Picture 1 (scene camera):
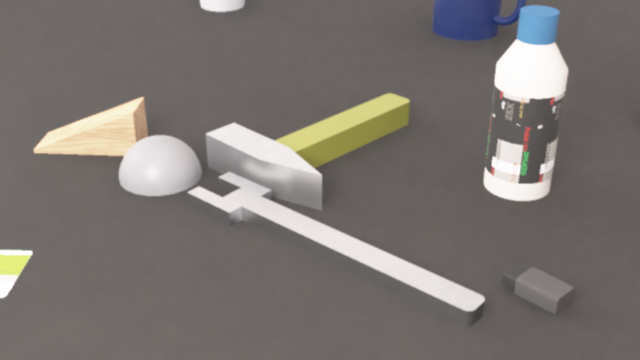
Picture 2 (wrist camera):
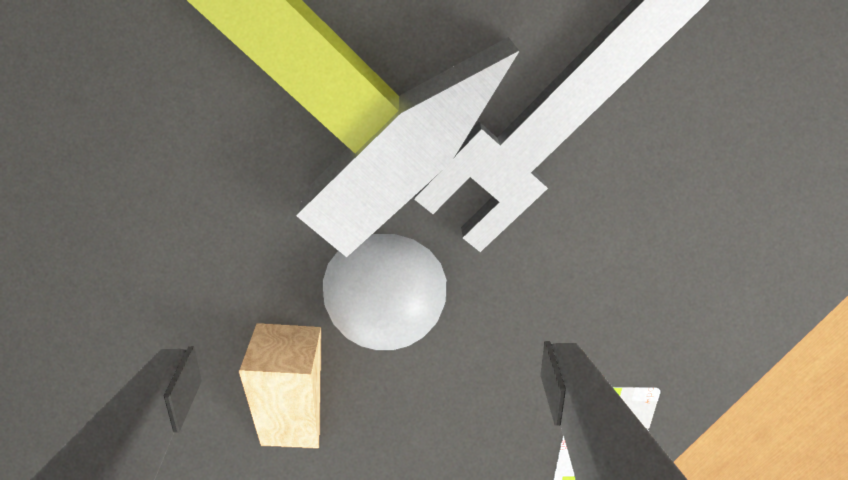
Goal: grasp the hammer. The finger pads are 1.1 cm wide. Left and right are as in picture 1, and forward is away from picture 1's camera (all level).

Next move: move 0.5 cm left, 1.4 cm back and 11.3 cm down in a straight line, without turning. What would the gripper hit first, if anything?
Nothing
